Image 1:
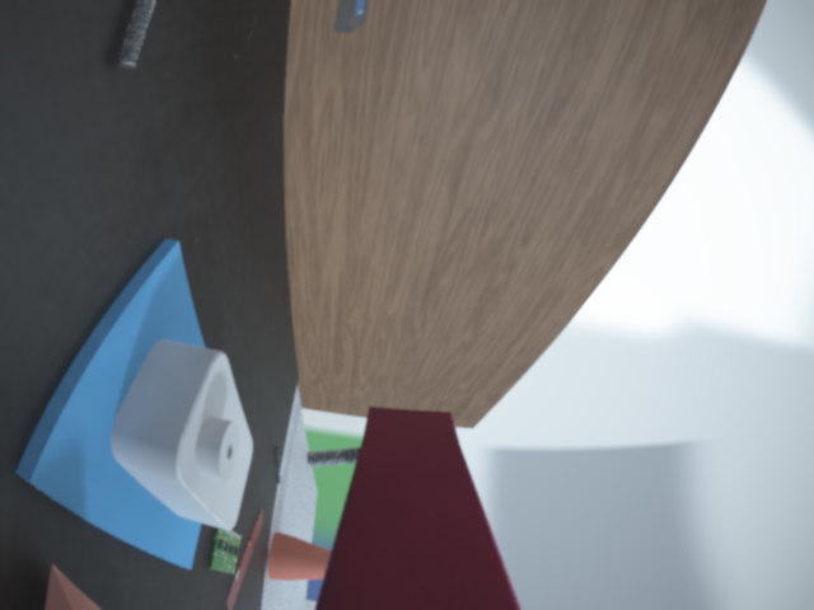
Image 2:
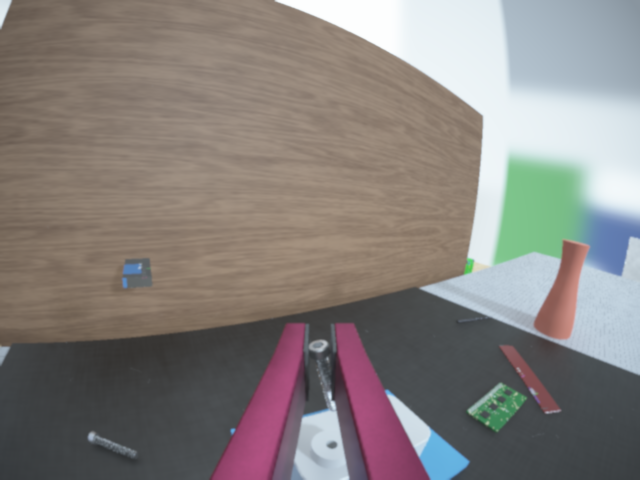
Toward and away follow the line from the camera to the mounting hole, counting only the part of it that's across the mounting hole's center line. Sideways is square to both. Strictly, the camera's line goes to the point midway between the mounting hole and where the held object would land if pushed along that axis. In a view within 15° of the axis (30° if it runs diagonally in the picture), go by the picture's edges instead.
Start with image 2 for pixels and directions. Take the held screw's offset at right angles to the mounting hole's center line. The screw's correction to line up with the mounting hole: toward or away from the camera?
Toward

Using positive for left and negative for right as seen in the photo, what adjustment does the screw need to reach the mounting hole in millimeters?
-2 mm

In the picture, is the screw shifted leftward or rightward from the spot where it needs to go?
It's shifted leftward.

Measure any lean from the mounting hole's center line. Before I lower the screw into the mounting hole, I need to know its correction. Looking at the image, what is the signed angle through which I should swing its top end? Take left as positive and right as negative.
-17°
